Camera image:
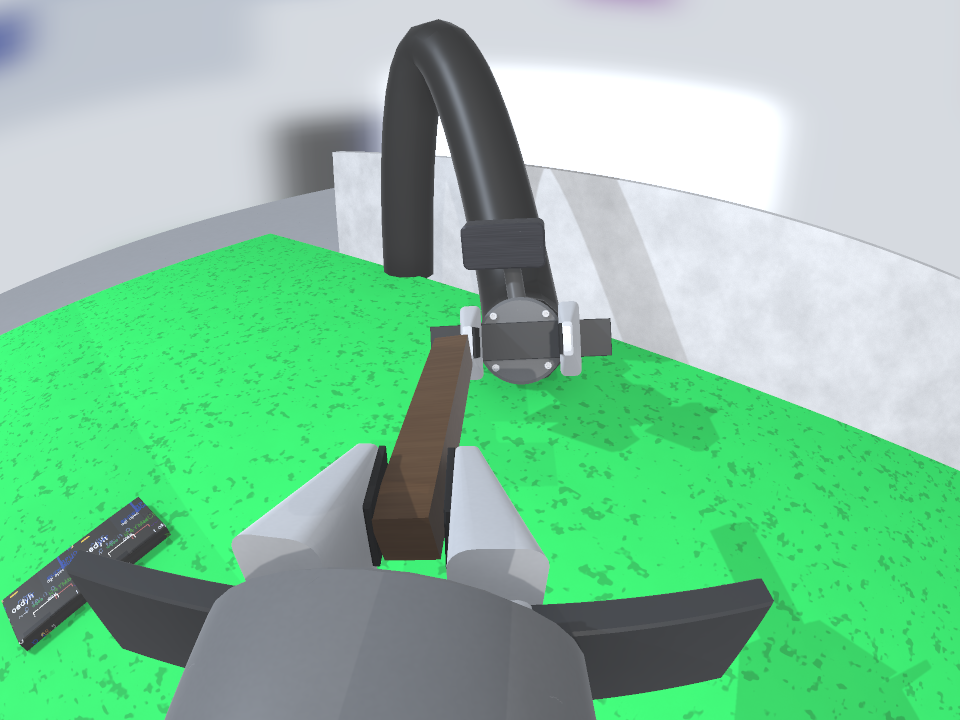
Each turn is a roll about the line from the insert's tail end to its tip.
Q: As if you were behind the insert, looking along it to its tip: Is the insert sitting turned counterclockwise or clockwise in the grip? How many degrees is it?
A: counterclockwise, 10°
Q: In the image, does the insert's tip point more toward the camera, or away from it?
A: away
